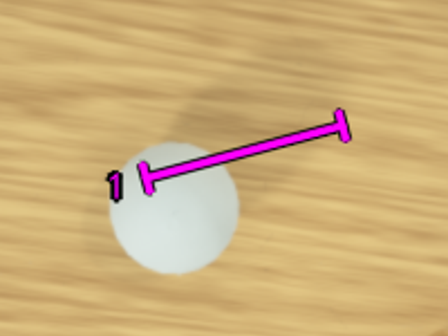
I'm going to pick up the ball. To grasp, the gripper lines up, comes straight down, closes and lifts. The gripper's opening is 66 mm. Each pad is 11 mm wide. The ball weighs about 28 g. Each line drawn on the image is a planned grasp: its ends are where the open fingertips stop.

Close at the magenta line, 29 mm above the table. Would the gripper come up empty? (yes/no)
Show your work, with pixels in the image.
Open fingertips: (146, 178) and (342, 125)
Way in: a finger hits the ball at (147, 201).
Answer: yes
